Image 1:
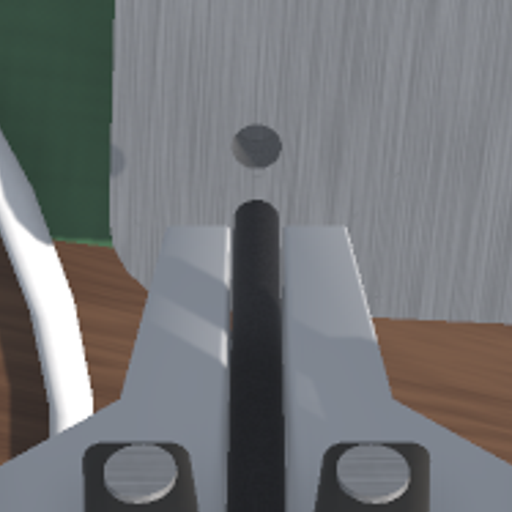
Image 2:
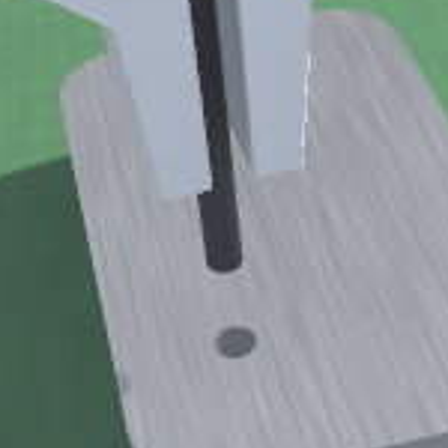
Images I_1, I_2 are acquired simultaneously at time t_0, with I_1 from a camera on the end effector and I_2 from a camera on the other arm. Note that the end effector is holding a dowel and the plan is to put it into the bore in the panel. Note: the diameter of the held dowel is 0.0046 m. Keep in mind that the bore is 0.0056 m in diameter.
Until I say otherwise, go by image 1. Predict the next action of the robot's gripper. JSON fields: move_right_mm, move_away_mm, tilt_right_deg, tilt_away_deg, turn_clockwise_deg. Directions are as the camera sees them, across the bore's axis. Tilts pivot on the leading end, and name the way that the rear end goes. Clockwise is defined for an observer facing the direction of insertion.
{"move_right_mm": 0.0, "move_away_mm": 0.3, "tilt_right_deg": 0, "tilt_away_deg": 0, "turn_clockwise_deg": 0}
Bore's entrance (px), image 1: (256, 146)
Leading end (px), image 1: (256, 219)
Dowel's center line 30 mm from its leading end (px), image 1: (256, 426)
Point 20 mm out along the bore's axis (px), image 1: (256, 251)
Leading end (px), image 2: (224, 259)
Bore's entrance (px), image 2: (235, 342)
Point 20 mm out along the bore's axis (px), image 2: (221, 231)
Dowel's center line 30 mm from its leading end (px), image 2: (199, 56)
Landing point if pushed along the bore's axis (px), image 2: (234, 340)
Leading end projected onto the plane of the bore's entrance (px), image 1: (256, 144)
